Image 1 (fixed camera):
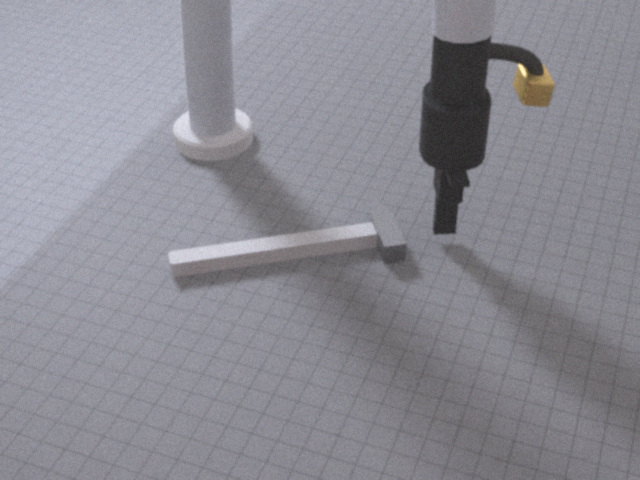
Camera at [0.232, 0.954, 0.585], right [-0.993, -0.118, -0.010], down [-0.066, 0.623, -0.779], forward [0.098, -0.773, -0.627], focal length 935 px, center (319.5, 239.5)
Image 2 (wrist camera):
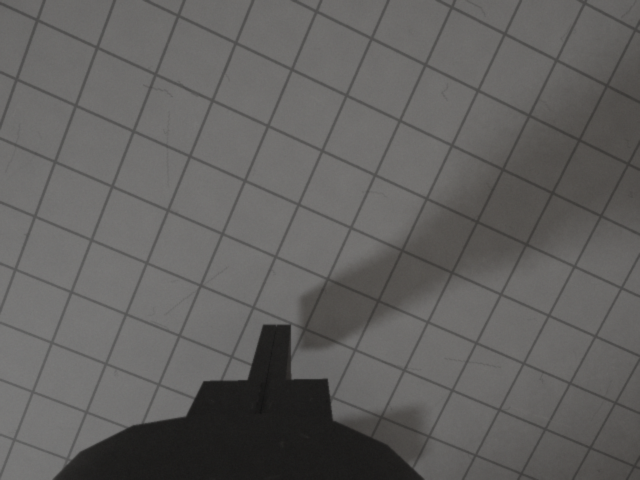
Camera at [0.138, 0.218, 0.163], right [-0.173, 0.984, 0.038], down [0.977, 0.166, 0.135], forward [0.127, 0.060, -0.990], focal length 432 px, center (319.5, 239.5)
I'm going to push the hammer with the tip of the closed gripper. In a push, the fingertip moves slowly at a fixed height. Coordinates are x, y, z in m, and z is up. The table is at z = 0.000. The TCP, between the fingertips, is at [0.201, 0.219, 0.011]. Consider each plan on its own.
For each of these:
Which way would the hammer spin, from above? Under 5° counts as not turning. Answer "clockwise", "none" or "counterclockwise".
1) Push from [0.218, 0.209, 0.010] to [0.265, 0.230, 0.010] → none
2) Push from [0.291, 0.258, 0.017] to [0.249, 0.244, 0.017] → counterclockwise
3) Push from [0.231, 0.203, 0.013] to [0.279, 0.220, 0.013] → counterclockwise
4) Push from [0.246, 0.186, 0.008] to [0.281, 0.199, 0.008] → counterclockwise
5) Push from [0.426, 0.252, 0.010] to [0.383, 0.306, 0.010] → counterclockwise
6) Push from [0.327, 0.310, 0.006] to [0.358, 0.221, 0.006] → clockwise
